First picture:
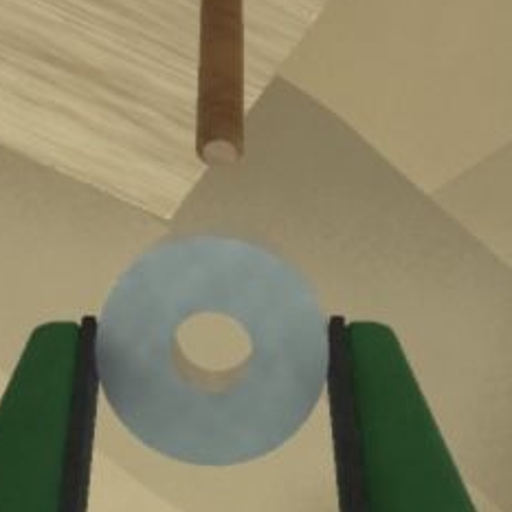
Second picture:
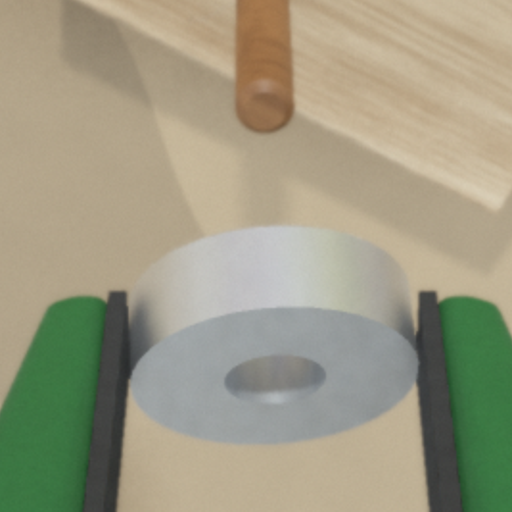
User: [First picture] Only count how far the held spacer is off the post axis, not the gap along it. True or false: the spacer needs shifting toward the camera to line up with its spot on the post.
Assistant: False
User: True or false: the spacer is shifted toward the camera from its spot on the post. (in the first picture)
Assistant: True
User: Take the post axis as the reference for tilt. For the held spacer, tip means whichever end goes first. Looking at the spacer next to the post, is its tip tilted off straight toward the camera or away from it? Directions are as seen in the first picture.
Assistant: Its tip is tilted off away from the camera.
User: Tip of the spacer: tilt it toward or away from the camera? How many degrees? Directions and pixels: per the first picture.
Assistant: Toward, 28.5°
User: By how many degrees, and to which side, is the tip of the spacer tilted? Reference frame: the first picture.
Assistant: 3.5° to the right
